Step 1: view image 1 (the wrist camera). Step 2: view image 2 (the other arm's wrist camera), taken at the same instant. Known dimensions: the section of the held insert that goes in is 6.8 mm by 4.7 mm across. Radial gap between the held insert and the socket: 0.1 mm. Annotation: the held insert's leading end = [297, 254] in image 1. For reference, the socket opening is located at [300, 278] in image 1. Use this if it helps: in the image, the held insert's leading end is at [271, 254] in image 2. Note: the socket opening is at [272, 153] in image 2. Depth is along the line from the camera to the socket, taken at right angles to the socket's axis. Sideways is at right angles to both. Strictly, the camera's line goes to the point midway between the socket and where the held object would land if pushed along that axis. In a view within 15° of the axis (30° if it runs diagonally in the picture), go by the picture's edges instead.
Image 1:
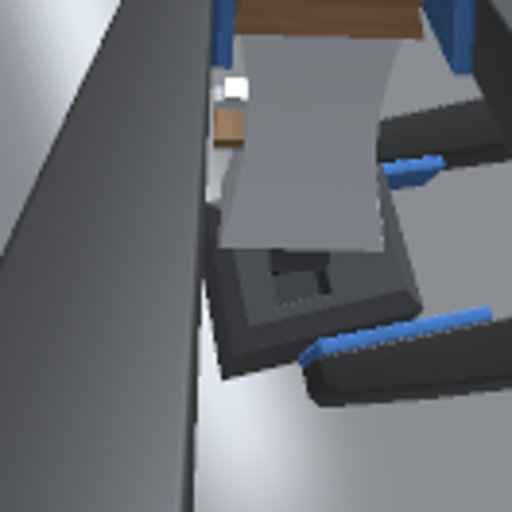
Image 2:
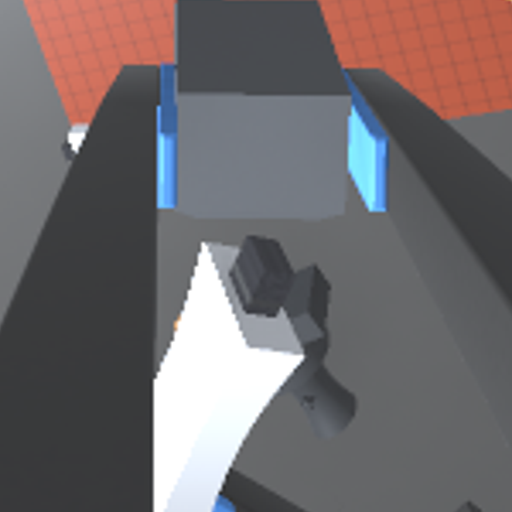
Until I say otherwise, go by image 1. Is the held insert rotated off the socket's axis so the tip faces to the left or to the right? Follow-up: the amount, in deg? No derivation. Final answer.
right, 14 deg

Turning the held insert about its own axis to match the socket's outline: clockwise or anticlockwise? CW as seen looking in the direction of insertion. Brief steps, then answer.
Across its tip, its midline runs from [268, 253] to [326, 254]
Matched to the socket, that would run from [269, 260] to [325, 247]
So it's rolled about 15° clockwise
Answer: anticlockwise

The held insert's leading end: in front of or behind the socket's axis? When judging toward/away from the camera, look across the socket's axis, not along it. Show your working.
Image 1: tip at [297, 254], socket at [300, 278]
Image 2: tip at [271, 254], socket at [272, 153]
Let g be the gap along the axis, d the offset away from image 1's camera, and s the offset to the right in image 1
s ≈ -1.6 mm
In image 1 it looks 2.0 mm out along the axis: 0.29 g + 0.96 d + 0.01 s = 2.0
In image 2 it looks 12.3 mm out along the axis: 0.86 g + 0.39 d + 0.32 s = 12.3
Solving: g = 16.2 mm, d = -2.8 mm
Answer: in front

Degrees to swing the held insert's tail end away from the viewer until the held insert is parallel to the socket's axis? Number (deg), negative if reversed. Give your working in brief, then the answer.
Tip at [297, 254]
30 mm back along its center line: [314, 64]
If it were straight, that would be at [342, 163]
The difference has a component of 76.5 px away from the viewer
At about 9.4 px/mm, that's 76.5 / 9.4 = 8.1 mm
Its tail end leans asin(8.1 / 30) = 16° that way, so its tip points toward the viewer
Answer: -16
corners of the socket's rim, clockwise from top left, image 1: [269, 264], [321, 252], [331, 293], [278, 306]
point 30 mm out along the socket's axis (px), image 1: [341, 201]
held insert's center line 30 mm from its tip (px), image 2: [181, 440]
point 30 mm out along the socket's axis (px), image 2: [262, 365]
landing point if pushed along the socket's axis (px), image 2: [276, 140]
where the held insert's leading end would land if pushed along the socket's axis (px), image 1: [278, 292]
